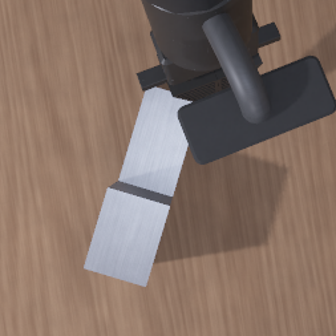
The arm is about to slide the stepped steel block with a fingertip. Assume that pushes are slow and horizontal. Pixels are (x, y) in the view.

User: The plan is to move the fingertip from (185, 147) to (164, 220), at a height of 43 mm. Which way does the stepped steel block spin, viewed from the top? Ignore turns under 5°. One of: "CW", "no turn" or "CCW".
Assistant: CW
